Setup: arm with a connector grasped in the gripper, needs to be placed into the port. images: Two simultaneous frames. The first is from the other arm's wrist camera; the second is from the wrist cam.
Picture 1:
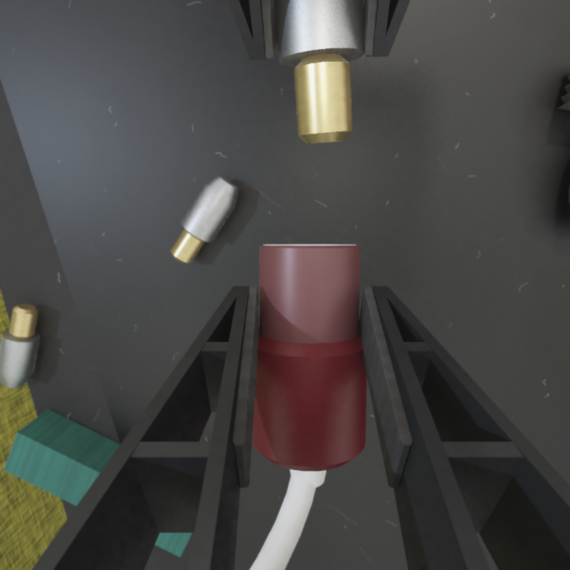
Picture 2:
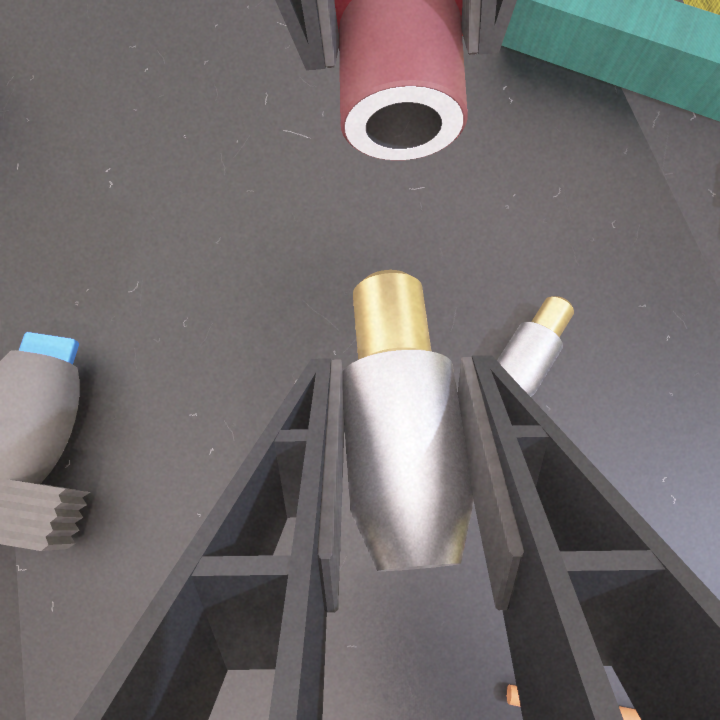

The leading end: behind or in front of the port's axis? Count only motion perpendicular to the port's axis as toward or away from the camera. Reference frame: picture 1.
behind
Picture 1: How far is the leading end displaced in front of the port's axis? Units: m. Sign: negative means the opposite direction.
-0.009
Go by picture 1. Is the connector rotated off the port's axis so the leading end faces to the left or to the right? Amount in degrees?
right, 4°
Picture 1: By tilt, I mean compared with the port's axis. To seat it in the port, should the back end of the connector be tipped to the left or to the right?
right
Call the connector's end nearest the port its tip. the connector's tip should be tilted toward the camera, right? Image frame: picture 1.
yes
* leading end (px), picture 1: (325, 142)
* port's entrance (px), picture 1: (309, 245)
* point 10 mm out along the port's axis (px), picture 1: (309, 185)
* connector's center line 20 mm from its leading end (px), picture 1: (319, 19)
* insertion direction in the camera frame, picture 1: [0.00, 1.00, 0.10]
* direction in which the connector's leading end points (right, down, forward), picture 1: [0.08, 0.95, 0.29]
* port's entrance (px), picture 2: (403, 127)
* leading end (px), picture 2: (386, 282)
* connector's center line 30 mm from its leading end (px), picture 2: (410, 494)
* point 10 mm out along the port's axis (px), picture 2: (406, 195)
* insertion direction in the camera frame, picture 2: [-0.02, -0.98, 0.20]
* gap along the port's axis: 0.019 m
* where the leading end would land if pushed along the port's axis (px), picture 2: (382, 163)
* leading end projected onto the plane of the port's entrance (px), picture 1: (324, 244)
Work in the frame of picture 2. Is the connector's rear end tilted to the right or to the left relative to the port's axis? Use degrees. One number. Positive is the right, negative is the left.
+4
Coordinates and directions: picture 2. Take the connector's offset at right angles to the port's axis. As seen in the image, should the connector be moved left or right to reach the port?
Right
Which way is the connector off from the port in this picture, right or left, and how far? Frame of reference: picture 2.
Left, 3 mm
